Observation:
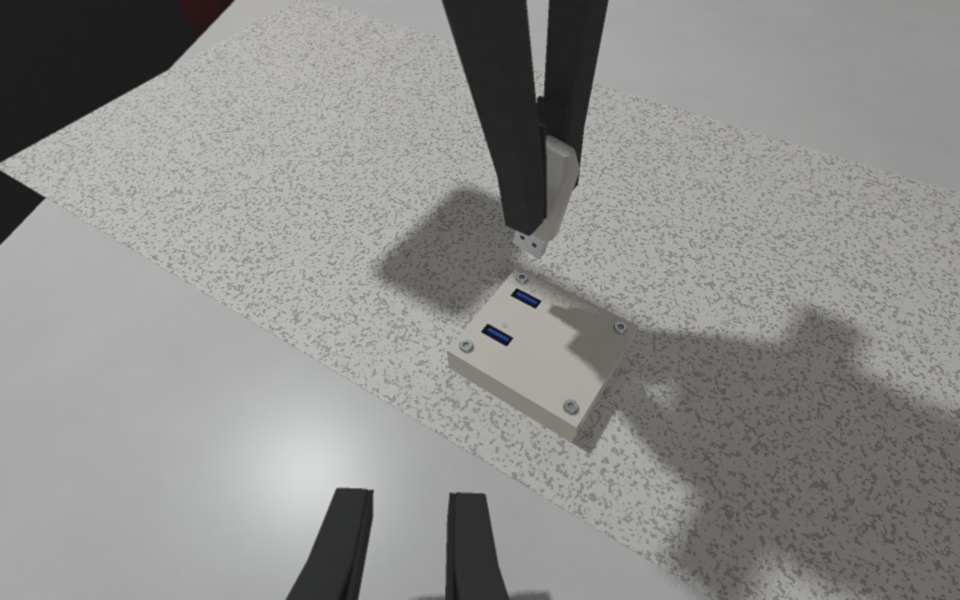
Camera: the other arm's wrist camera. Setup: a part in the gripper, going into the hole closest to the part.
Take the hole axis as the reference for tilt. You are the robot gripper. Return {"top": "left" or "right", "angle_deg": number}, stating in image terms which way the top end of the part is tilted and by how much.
{"top": "right", "angle_deg": 7}

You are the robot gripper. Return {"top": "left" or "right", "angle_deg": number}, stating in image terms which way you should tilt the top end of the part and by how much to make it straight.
{"top": "left", "angle_deg": 7}

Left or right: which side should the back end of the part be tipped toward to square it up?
Left

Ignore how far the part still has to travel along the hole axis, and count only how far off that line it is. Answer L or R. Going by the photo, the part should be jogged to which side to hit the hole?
R

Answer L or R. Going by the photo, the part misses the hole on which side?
L

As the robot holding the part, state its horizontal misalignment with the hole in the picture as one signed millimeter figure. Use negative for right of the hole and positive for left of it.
+1 mm
